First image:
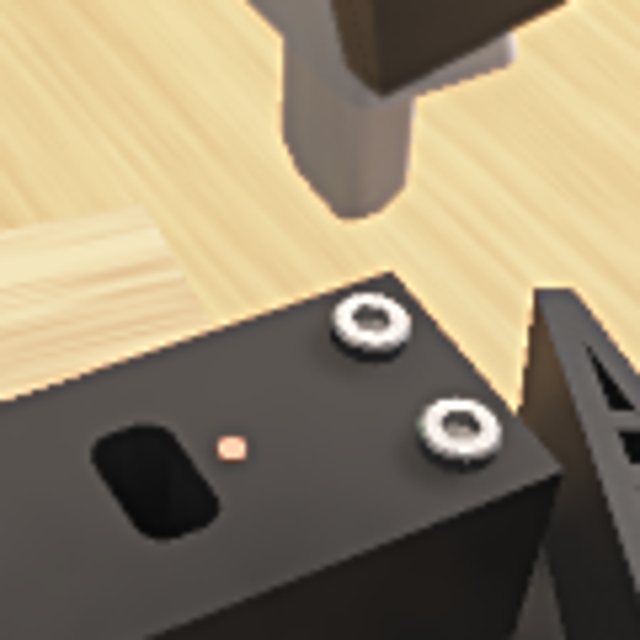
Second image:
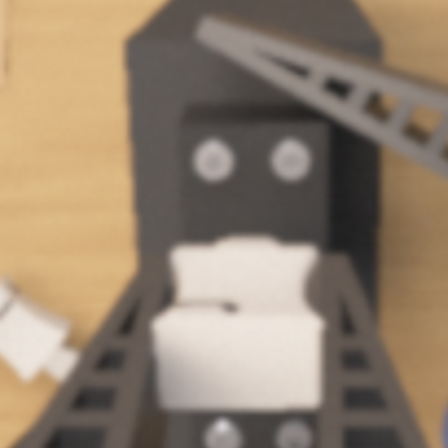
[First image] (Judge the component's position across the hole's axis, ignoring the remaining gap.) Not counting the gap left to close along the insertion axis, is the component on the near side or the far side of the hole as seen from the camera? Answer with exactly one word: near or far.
far
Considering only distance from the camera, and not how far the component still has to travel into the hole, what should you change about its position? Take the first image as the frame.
Move it closer to the camera
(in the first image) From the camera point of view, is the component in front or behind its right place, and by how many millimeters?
Behind, 7.0 mm
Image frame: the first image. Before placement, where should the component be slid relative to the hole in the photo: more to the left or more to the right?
It should be slid more to the left.
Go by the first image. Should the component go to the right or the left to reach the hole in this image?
The left
